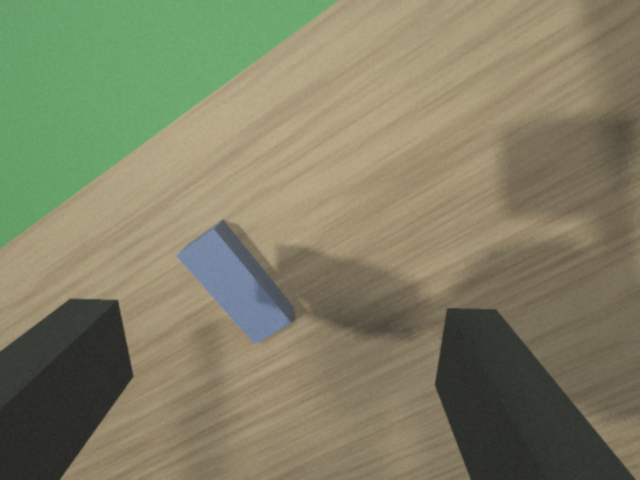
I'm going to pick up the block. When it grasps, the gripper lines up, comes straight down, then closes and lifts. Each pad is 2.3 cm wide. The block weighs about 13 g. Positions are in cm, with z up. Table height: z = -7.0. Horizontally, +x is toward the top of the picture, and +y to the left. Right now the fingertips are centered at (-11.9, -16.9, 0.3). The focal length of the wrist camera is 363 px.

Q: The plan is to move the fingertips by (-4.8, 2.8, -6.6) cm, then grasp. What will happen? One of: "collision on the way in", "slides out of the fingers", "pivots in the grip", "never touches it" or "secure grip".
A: slides out of the fingers

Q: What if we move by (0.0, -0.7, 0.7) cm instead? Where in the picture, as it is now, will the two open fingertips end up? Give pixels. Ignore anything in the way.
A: (139, 358) and (479, 368)
